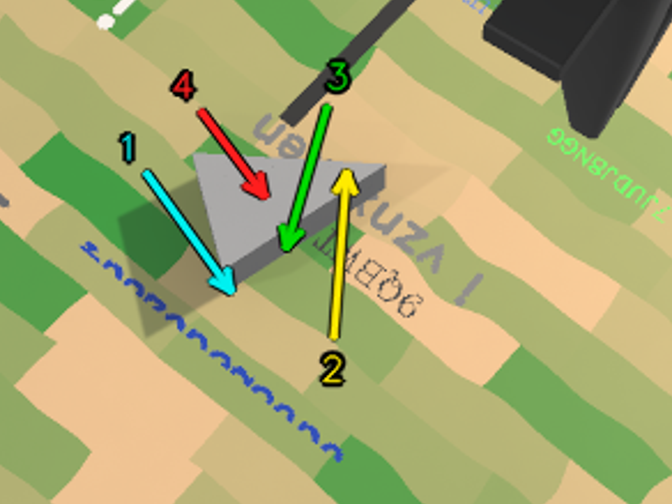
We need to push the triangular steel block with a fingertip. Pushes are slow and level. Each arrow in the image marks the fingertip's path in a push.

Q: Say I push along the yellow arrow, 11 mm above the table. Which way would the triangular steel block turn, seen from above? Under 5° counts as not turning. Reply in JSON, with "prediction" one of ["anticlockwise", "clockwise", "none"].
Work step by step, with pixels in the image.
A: The push goes from (334, 336) to (346, 173).
In the image, it goes mostly up.
The center of mass is at (268, 206).
The push's line passes right of the center of mass.
Pushing up, right of the center of mass, turns it counterclockwise.
Answer: {"prediction": "anticlockwise"}
